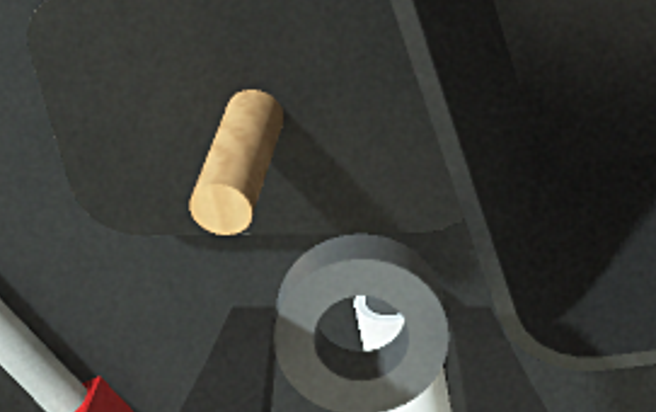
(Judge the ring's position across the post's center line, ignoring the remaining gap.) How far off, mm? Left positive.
-22.6 mm

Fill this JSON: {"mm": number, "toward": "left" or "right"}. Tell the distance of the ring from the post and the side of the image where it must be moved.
{"mm": 22.6, "toward": "left"}

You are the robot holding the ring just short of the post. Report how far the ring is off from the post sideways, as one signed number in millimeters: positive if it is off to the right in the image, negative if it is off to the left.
+22.6 mm

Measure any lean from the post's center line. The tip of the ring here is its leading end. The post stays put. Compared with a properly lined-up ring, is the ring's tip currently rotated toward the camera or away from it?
The tip is rotated 17° away from the camera.

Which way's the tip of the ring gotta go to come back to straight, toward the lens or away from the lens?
Toward

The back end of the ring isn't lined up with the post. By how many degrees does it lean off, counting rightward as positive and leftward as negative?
+5°
